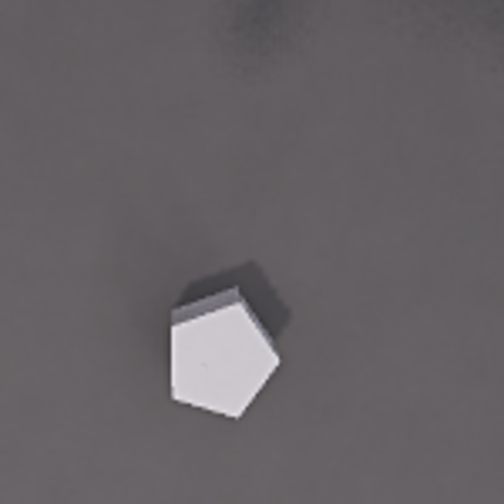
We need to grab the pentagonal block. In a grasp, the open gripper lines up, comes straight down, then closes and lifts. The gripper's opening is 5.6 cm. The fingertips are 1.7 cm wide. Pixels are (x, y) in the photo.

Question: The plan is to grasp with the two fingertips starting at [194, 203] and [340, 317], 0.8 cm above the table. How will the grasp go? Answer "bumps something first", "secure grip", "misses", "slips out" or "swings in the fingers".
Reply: misses
